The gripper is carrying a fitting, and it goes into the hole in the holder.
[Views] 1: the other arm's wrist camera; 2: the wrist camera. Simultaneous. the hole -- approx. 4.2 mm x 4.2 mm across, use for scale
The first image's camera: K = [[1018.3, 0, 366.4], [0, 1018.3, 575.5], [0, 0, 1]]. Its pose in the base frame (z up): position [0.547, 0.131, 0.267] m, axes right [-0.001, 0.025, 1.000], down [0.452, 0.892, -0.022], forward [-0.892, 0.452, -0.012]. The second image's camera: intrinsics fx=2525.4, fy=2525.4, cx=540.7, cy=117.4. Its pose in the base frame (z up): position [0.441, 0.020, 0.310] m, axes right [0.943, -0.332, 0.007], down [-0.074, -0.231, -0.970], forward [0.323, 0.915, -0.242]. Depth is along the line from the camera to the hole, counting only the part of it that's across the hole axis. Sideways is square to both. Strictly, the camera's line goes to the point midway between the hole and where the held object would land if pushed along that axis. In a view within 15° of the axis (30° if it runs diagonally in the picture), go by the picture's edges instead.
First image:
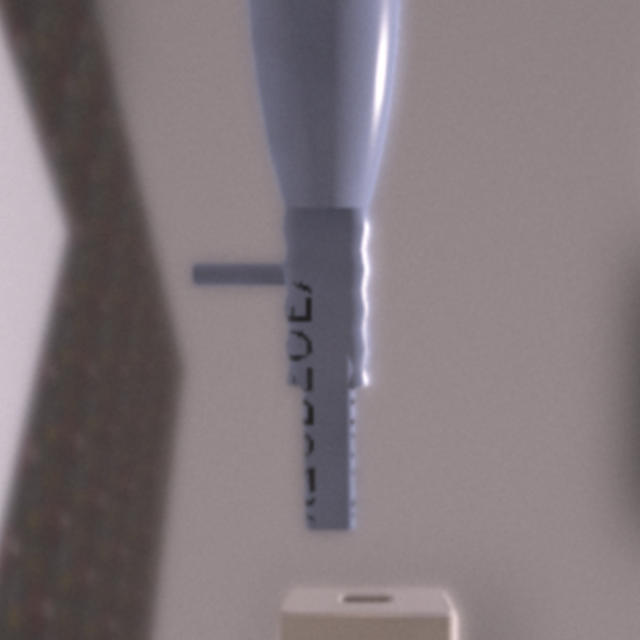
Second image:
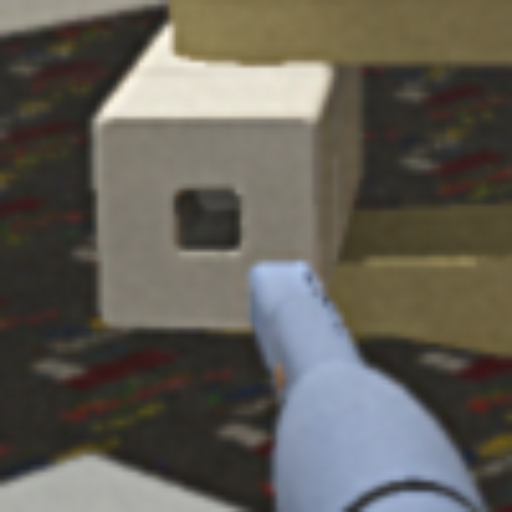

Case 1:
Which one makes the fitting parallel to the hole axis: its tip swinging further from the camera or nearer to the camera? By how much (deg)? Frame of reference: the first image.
Nearer, 13°

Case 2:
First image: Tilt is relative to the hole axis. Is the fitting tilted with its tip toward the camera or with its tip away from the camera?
It's tilted 13° with its tip away from the camera.

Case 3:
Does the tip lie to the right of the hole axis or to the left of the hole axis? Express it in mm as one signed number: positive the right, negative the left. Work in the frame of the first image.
-2.9

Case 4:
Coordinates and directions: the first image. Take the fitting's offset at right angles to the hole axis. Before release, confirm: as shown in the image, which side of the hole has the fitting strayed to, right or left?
Left

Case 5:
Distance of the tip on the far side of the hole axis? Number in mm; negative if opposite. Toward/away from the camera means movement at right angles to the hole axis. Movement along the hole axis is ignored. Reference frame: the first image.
-5.1

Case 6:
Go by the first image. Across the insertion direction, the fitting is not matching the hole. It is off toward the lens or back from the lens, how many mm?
Toward the lens, 5.1 mm.
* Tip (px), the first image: (330, 524)
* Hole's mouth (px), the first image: (366, 598)
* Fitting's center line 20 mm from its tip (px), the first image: (327, 251)
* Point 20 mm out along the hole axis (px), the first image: (366, 351)
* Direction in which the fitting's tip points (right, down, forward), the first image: [0.00, 0.94, 0.35]
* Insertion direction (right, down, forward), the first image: [0.00, 0.99, 0.13]
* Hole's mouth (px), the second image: (208, 221)
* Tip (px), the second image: (280, 293)
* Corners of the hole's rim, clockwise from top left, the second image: (174, 189), (240, 189), (242, 253), (176, 253)
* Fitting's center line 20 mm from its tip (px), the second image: (327, 399)
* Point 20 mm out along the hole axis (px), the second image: (162, 315)
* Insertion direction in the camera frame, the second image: [0.00, -0.22, 0.98]
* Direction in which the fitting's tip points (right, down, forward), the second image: [-0.22, -0.21, 0.95]
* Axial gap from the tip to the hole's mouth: 6.5 mm
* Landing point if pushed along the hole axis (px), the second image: (290, 264)
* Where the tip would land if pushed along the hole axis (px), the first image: (331, 608)

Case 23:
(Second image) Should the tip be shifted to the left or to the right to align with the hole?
Left

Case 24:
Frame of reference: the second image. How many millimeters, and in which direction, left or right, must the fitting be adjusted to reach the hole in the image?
5.8 mm, left
